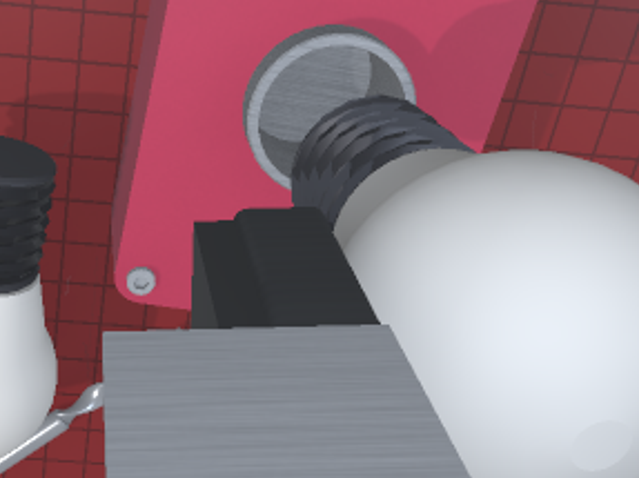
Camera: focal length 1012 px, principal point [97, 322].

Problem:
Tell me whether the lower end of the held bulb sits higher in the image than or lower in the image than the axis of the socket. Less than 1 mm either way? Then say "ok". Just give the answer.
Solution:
ok
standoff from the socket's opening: 25.8 mm
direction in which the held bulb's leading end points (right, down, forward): [-0.07, -0.49, 0.87]
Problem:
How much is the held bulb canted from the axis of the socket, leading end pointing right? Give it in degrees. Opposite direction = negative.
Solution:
-3.5
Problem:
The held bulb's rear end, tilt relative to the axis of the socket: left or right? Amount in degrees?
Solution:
right, 3.5°
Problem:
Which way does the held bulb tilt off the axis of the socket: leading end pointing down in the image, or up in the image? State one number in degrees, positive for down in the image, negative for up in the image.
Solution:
0.2
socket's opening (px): [332, 118]
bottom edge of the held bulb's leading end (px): [357, 237]
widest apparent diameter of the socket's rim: 153 px
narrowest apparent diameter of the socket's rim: 135 px
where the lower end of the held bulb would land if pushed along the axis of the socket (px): [331, 119]
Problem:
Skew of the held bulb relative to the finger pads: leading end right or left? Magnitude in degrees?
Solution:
left, 3.5°
